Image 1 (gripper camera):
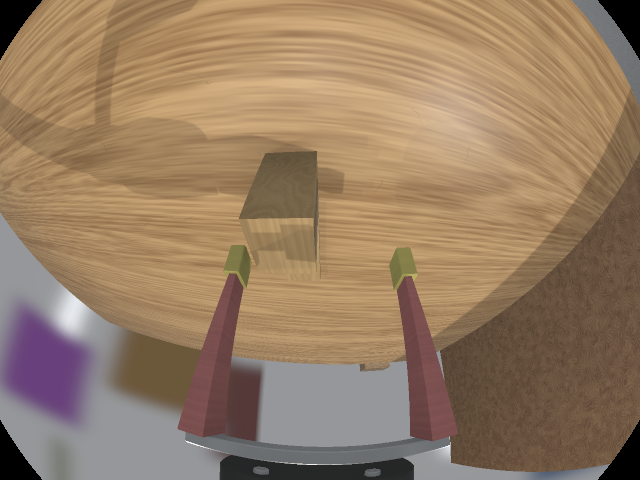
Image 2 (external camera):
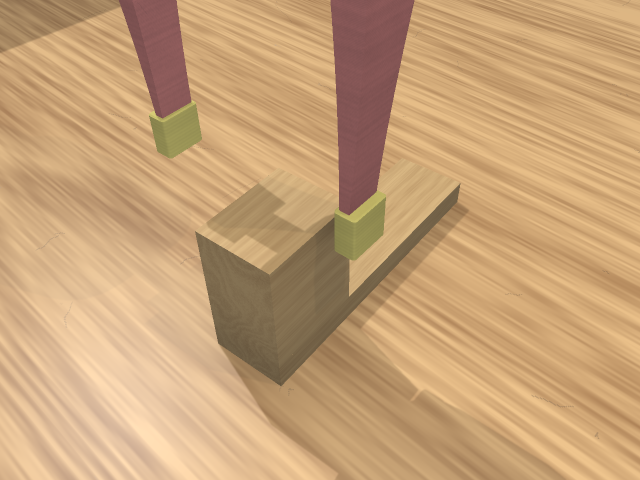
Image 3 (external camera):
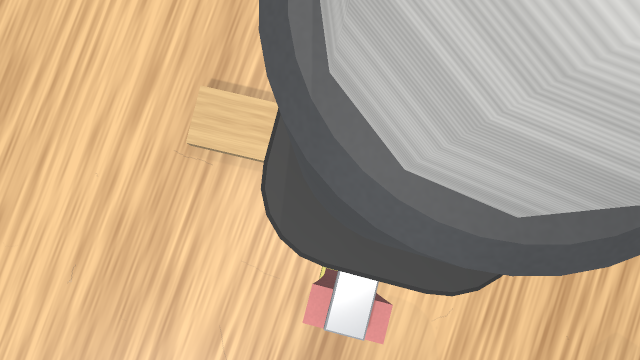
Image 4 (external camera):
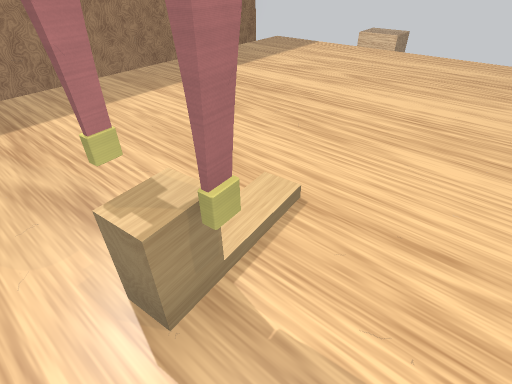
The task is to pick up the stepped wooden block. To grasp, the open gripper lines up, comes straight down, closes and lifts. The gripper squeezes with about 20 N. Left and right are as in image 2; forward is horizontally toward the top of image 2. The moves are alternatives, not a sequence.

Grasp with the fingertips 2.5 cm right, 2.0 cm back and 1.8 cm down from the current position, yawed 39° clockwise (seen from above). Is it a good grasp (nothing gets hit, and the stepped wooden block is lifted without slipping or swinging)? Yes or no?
No

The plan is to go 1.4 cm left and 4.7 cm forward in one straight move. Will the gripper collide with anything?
Yes

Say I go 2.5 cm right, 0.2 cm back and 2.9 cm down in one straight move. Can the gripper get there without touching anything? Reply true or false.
true

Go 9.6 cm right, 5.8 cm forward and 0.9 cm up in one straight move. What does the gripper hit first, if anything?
Nothing

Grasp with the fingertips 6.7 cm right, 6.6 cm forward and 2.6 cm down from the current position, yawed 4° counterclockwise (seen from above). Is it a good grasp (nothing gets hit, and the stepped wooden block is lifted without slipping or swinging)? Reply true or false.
false

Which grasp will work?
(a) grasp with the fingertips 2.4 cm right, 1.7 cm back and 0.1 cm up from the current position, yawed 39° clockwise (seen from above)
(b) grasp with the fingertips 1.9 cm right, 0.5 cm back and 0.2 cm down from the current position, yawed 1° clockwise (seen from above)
(b)

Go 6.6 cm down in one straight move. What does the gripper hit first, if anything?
The table

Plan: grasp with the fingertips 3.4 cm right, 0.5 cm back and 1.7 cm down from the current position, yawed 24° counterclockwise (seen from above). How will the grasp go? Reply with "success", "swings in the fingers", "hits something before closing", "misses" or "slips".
slips

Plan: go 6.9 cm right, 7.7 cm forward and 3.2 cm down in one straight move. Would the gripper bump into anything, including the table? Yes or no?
No

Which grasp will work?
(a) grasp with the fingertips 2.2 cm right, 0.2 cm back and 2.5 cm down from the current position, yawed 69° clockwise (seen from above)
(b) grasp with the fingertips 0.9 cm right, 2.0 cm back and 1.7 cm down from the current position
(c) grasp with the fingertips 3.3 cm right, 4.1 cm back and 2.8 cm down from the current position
(b)

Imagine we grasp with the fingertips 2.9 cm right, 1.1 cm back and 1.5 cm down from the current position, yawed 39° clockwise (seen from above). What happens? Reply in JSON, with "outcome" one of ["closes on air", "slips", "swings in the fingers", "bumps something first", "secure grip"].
{"outcome": "slips"}
